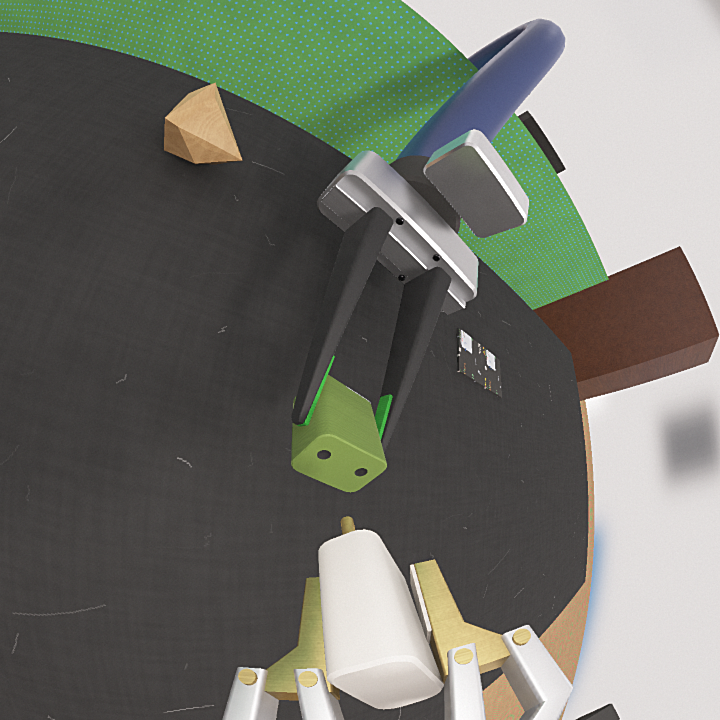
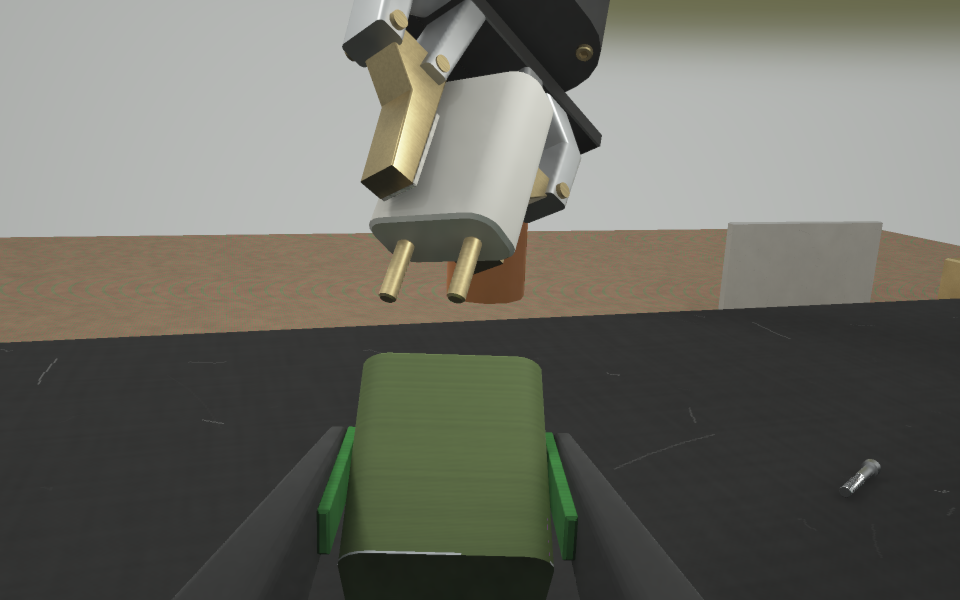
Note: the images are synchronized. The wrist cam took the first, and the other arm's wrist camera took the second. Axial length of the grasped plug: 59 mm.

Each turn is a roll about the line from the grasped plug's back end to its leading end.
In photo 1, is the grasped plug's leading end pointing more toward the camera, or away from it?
Away
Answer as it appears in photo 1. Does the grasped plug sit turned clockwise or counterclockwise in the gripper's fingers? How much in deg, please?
Counterclockwise, 16°
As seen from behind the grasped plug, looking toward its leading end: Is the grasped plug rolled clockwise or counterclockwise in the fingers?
Counterclockwise
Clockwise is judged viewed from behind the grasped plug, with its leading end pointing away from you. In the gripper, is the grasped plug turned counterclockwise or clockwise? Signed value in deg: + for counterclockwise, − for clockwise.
16
